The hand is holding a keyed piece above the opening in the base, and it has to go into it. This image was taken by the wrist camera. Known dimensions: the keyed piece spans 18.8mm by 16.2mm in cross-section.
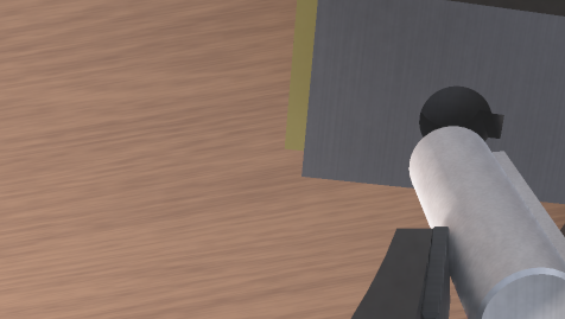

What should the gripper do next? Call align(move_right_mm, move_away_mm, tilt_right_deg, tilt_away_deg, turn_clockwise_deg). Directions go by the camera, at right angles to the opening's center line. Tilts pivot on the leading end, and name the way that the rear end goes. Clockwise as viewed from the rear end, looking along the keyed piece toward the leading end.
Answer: align(3.2, 8.7, -7, -3, 9)
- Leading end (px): [449, 164]
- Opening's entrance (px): [456, 121]
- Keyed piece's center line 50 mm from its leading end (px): [516, 290]
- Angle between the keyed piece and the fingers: 14 degrees
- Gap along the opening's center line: 51 mm
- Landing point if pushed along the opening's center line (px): [436, 91]
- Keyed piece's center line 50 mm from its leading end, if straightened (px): [471, 287]
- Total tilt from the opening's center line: 8 degrees
